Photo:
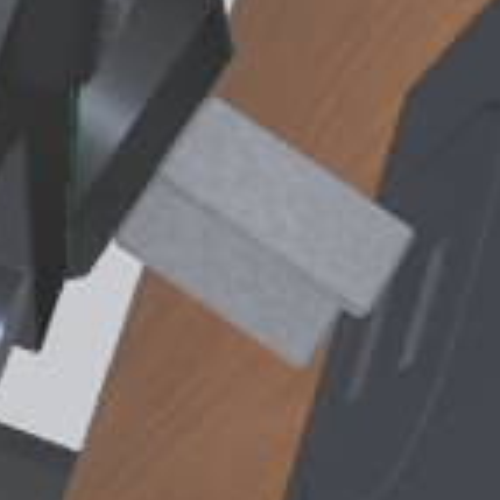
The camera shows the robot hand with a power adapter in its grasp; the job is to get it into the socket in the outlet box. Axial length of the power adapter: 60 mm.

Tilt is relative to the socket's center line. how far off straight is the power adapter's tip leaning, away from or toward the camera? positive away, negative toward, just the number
-3°
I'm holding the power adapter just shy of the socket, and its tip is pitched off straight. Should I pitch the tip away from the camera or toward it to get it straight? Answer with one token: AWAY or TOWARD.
AWAY
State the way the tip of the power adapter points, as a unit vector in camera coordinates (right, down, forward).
[0.83, 0.55, -0.10]
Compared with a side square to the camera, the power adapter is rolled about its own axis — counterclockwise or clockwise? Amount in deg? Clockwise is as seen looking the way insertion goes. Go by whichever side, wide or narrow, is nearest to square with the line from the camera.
24° counterclockwise
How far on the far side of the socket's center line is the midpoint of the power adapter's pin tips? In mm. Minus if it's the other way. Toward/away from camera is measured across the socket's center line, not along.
-0.3
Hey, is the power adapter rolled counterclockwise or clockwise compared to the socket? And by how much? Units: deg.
6° counterclockwise
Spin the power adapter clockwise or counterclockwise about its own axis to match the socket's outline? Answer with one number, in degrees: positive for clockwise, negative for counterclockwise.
6
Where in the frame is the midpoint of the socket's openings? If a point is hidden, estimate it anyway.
[396, 321]
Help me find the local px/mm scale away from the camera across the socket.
3.1
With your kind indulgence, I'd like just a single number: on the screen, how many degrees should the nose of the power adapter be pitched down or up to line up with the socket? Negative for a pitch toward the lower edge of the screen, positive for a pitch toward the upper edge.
+14°
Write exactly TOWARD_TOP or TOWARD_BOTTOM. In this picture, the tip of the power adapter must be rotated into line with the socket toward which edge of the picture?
TOWARD_TOP
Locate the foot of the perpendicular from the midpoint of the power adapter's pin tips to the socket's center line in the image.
[357, 306]
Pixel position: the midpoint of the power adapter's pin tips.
[358, 305]
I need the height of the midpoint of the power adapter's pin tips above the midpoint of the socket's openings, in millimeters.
2.7
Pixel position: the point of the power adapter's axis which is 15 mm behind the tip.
[162, 173]
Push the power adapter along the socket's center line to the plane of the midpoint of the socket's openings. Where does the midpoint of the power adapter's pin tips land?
[397, 320]
